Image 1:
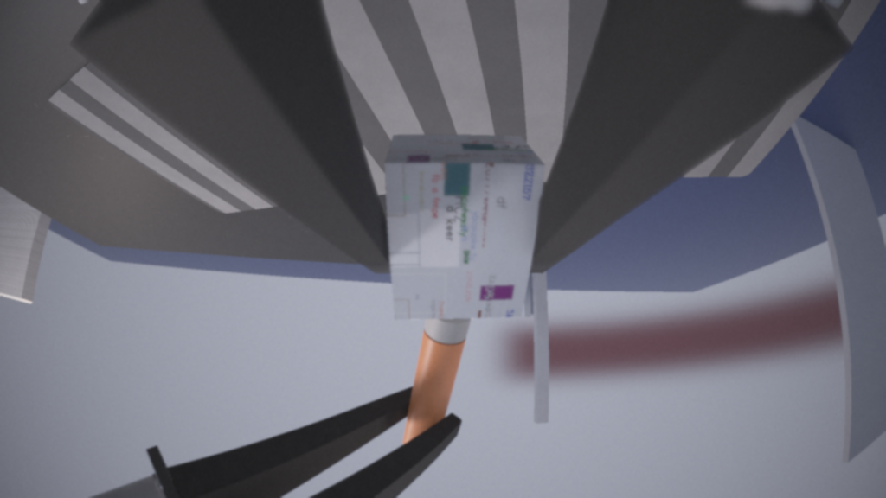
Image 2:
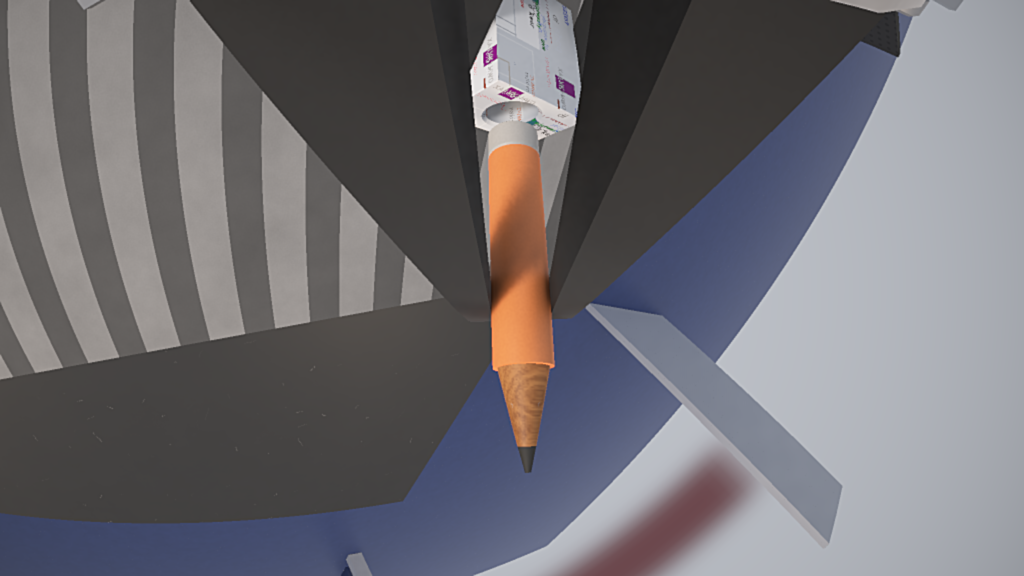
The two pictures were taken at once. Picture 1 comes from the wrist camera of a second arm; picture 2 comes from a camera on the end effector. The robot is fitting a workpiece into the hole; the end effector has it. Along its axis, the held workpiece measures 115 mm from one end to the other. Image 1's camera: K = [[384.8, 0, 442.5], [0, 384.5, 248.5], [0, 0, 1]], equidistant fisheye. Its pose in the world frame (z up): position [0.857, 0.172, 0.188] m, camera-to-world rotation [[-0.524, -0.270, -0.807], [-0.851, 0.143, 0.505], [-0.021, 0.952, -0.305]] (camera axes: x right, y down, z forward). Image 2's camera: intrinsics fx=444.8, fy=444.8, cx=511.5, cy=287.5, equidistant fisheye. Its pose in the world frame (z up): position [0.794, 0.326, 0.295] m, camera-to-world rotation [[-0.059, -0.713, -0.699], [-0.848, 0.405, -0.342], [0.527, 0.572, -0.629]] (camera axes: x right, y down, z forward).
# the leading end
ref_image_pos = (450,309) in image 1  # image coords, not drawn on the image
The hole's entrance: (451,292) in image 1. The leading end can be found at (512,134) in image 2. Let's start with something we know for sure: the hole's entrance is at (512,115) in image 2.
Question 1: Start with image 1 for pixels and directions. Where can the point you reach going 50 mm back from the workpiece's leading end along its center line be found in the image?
(430,398)

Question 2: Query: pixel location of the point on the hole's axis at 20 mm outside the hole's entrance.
(450,329)

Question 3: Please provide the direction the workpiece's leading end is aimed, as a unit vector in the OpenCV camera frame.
[0.18, -0.92, -0.36]

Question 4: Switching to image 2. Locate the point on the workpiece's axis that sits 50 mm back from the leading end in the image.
(518,258)

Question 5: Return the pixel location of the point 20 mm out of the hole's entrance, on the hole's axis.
(514,164)

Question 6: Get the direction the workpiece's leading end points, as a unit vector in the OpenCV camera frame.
[-0.04, -0.94, 0.33]

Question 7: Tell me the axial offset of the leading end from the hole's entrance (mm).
8.1 mm

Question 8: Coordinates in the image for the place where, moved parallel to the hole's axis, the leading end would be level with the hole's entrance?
(512,115)

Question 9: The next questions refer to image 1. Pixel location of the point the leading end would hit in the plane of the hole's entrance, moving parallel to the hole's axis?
(451,293)

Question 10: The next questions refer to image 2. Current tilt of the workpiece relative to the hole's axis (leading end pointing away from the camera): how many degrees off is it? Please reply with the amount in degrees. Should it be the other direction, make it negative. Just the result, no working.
14

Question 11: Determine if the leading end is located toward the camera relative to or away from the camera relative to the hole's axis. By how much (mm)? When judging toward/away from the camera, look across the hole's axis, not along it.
Toward, 0.5 mm

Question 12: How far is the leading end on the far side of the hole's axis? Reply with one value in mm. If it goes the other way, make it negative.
-0.5
